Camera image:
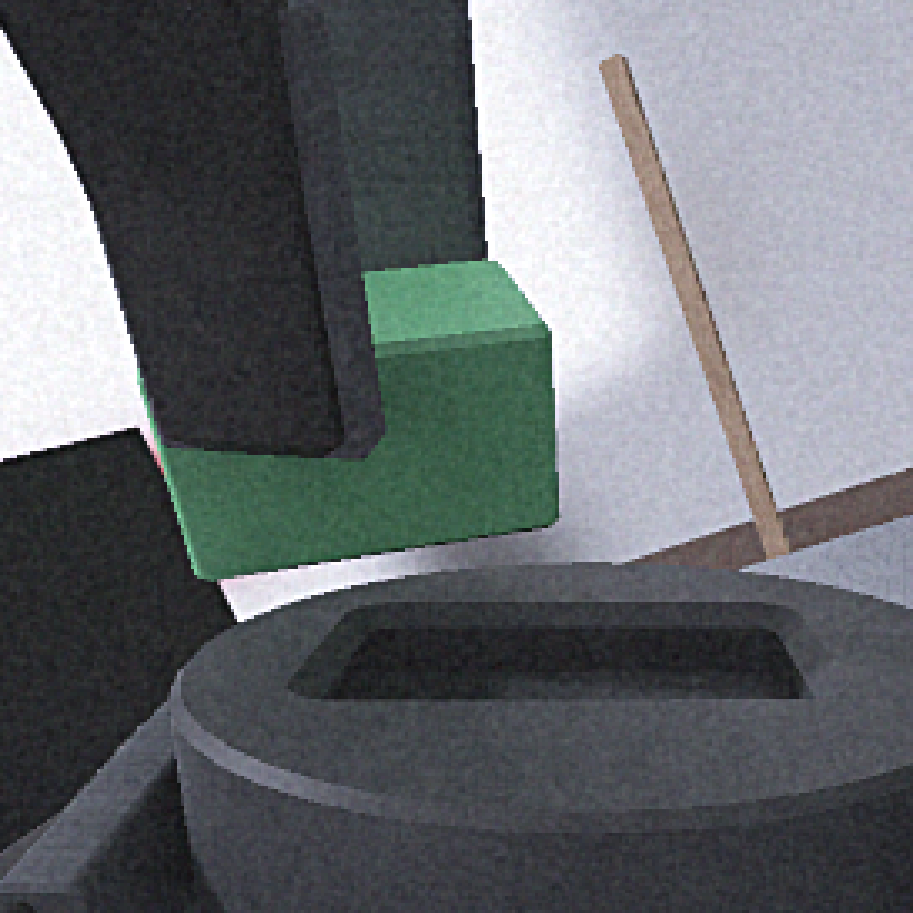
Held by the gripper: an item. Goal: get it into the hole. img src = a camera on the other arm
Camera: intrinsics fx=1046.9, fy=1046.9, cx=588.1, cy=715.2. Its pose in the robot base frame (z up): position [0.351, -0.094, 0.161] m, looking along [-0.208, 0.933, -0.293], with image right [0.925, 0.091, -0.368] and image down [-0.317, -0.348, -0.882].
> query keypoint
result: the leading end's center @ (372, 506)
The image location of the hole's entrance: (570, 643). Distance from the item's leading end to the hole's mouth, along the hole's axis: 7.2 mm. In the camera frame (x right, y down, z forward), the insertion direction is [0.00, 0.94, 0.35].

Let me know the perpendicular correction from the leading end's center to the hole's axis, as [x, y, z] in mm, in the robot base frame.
[22.6, -26.1, -8.9]
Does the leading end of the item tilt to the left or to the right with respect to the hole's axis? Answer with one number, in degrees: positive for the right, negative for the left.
+3
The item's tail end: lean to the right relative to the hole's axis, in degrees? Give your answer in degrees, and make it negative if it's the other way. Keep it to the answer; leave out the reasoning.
-3
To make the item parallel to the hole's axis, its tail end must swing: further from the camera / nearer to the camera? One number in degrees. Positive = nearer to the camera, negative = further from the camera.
-19
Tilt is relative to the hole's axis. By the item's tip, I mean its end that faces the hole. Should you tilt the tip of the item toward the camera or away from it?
toward
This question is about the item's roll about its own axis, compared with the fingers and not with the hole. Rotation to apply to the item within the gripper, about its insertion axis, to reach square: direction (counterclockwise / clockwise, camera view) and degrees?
clockwise, 26°
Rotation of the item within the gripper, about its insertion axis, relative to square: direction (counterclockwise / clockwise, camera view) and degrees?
counterclockwise, 26°
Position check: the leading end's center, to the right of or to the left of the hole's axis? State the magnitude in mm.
Left, 18.2 mm
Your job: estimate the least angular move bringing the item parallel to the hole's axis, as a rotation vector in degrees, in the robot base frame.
[-18, -1, 7]
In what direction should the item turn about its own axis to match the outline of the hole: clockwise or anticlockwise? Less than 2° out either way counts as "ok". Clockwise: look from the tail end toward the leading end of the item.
Clockwise
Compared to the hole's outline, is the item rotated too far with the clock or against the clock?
against
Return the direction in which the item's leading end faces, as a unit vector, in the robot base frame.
[-0.36, 0.33, -0.87]
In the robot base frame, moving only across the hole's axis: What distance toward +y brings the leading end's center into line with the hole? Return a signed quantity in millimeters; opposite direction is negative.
-26.1
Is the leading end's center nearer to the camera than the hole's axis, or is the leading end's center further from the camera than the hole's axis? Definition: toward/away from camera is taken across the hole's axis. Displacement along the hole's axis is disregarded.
Further
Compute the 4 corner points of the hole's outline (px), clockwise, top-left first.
(371, 607), (773, 606), (828, 690), (306, 691)
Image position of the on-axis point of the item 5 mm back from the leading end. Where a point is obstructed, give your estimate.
(365, 463)
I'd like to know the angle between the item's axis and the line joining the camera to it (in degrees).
62°
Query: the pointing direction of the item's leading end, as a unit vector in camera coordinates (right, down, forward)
[0.02, 0.77, 0.64]
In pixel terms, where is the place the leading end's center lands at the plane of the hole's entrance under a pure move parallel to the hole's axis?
(377, 571)
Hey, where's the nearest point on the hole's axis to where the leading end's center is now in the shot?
(569, 560)
